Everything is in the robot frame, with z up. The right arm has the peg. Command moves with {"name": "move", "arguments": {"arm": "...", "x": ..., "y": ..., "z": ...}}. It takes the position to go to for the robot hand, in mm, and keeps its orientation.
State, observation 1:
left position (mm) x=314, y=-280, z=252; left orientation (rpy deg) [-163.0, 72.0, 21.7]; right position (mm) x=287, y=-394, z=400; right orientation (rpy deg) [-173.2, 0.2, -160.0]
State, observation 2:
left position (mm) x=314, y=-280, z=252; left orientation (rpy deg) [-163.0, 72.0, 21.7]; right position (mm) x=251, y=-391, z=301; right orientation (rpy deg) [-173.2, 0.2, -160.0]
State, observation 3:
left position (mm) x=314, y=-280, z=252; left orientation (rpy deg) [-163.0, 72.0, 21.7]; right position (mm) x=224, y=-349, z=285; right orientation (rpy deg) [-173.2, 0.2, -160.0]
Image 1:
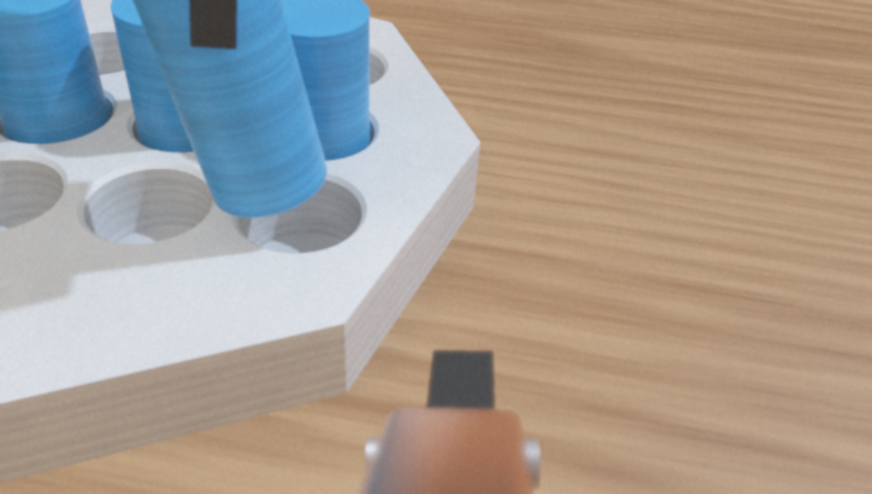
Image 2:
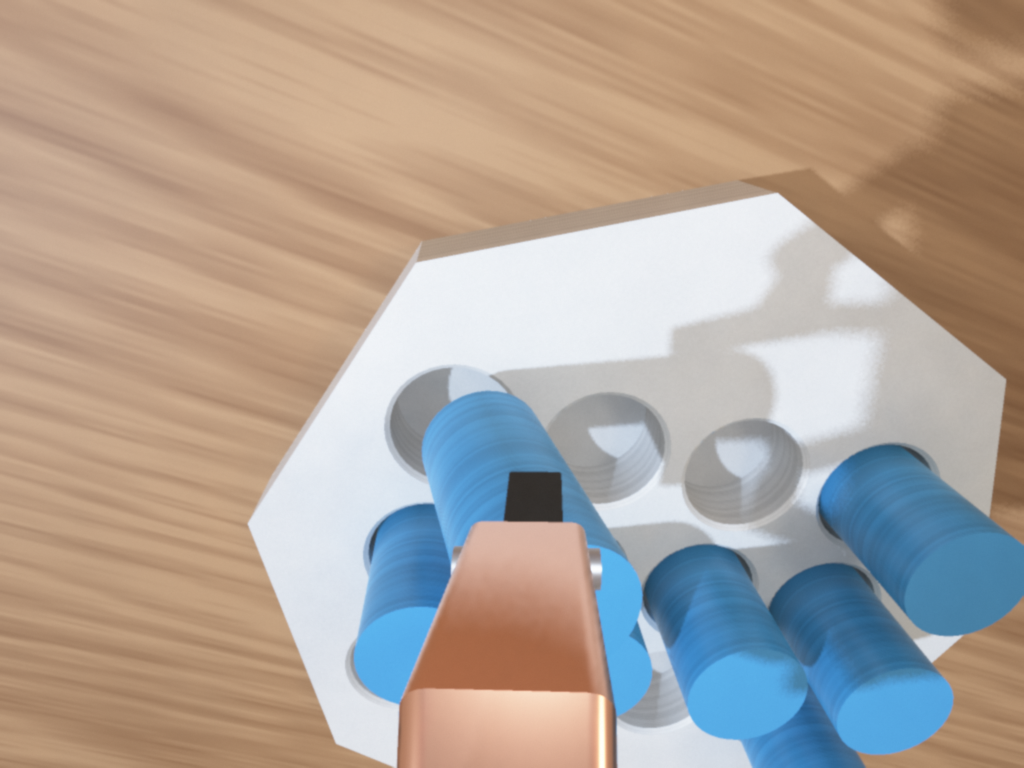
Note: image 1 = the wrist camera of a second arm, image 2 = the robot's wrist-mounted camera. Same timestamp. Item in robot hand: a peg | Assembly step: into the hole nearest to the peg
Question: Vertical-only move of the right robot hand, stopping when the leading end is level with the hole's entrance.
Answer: {"name": "move", "arguments": {"arm": "right", "x": 224, "y": -349, "z": 274}}
